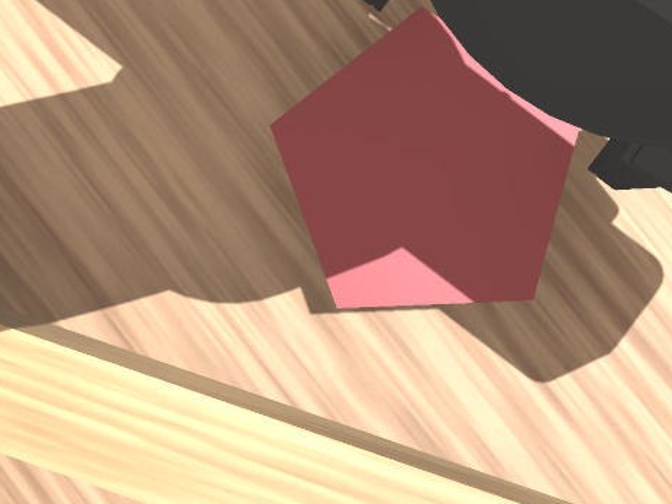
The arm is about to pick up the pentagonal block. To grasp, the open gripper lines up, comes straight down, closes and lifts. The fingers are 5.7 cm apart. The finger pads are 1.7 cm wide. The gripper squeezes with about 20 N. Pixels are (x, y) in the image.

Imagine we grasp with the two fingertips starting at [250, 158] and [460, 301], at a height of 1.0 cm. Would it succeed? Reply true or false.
false
